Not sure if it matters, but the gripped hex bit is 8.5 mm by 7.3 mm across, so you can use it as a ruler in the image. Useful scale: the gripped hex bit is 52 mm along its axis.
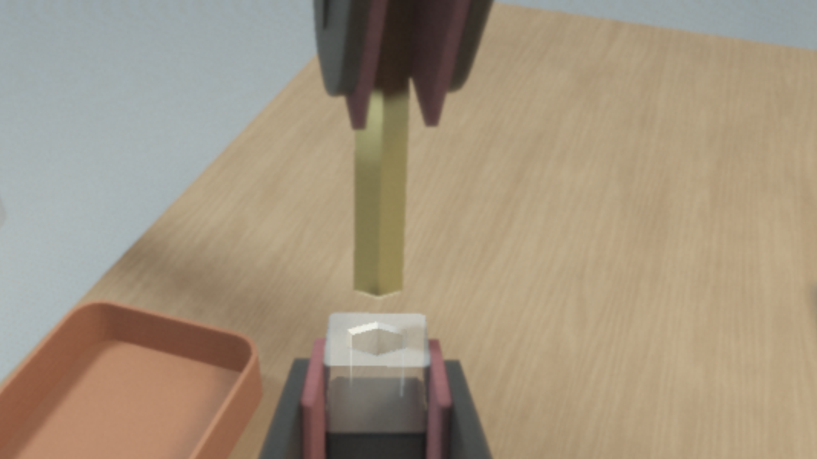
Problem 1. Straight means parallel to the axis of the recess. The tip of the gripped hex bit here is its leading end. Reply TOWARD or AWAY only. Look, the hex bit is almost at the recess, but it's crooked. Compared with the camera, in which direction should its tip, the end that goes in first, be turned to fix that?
TOWARD

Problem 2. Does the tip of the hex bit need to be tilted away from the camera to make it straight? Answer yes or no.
no

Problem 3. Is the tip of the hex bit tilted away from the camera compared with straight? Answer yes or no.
yes

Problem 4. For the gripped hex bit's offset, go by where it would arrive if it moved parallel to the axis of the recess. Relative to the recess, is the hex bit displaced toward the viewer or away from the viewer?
Away from the viewer
